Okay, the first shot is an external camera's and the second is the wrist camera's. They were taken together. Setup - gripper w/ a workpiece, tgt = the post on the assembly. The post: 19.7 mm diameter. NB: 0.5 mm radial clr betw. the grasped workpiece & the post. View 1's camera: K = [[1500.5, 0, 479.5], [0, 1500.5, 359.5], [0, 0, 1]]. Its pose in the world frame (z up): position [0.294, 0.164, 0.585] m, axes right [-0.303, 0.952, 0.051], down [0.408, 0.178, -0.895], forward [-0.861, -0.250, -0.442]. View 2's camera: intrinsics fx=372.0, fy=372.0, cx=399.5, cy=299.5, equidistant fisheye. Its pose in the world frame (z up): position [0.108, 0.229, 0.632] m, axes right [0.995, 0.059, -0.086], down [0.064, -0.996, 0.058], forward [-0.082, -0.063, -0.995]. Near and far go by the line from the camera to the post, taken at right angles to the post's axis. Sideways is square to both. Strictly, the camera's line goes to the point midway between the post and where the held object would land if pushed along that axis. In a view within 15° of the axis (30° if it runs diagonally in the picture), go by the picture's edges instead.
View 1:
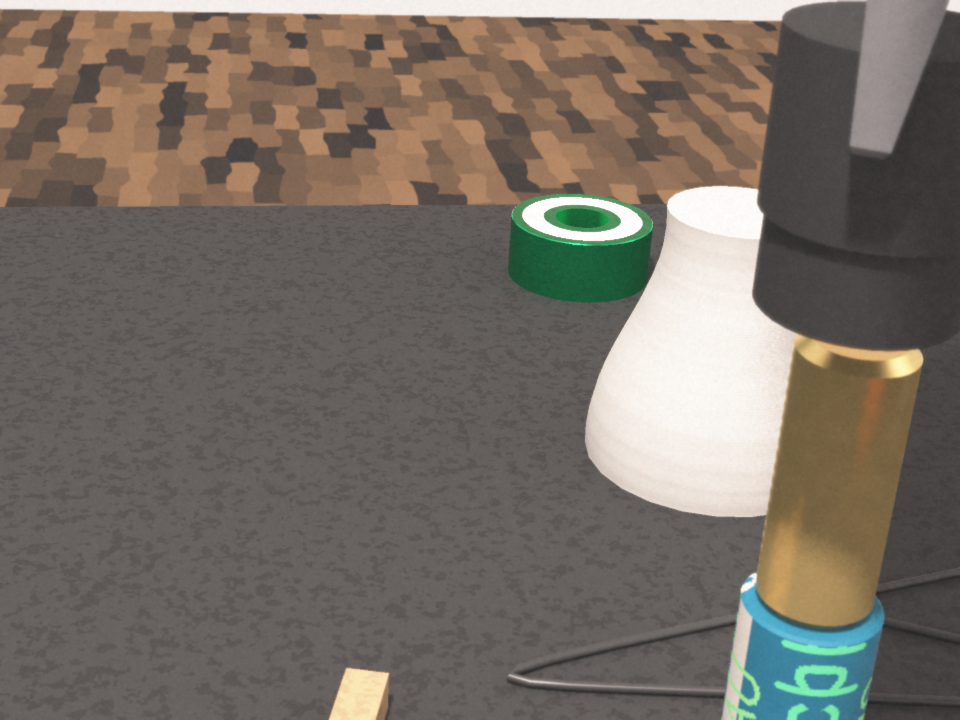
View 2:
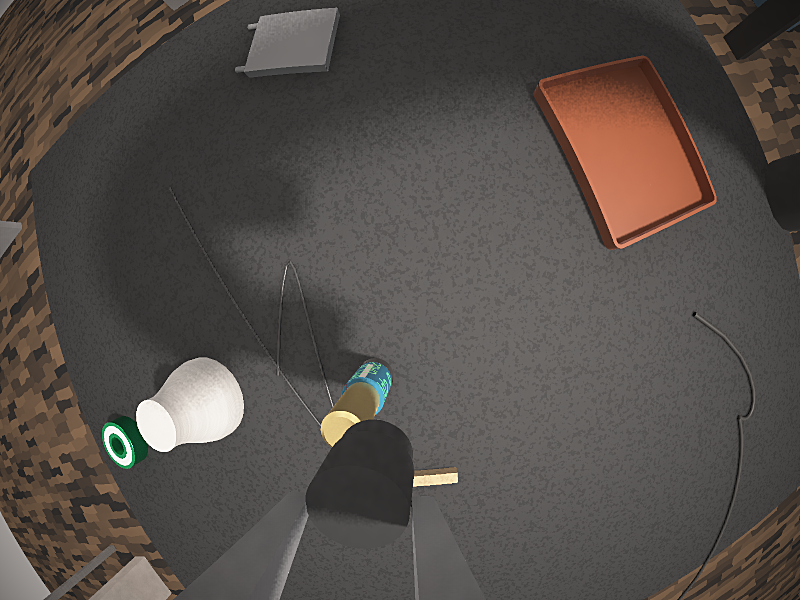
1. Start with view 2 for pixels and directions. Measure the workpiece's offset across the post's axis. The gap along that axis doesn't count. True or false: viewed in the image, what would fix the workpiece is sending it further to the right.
False
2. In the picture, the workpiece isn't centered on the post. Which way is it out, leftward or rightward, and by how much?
Rightward, 16.0 mm
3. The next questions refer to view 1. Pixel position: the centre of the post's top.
(860, 337)
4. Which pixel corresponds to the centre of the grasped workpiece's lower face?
(855, 307)
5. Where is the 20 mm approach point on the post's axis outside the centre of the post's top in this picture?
(882, 216)
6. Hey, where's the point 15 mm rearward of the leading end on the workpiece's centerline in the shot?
(873, 207)
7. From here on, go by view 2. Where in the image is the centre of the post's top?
(341, 433)
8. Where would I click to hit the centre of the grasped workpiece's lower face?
(375, 453)
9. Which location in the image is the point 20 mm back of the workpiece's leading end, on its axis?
(367, 478)
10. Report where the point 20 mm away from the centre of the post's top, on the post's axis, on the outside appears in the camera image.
(329, 454)
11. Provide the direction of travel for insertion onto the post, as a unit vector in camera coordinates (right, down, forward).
[0.09, -0.06, 0.99]
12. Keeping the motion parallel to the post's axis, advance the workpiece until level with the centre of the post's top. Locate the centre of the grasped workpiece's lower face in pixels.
(379, 440)
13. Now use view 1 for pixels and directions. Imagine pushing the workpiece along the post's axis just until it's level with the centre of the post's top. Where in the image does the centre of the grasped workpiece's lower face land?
(842, 381)
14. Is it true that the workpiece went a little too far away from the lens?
No
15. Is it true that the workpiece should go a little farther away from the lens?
Yes
